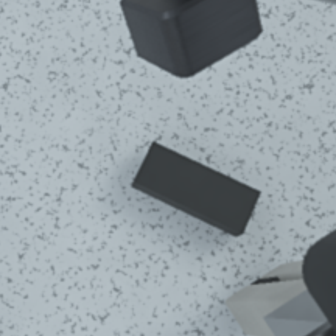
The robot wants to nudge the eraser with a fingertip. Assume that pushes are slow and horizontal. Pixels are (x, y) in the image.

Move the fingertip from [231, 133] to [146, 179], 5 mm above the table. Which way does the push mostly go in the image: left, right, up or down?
left

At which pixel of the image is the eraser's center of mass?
[194, 189]

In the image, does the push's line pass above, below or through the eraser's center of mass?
Above it

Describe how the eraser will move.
It slides, and turns counterclockwise by about 45° (seen from above).
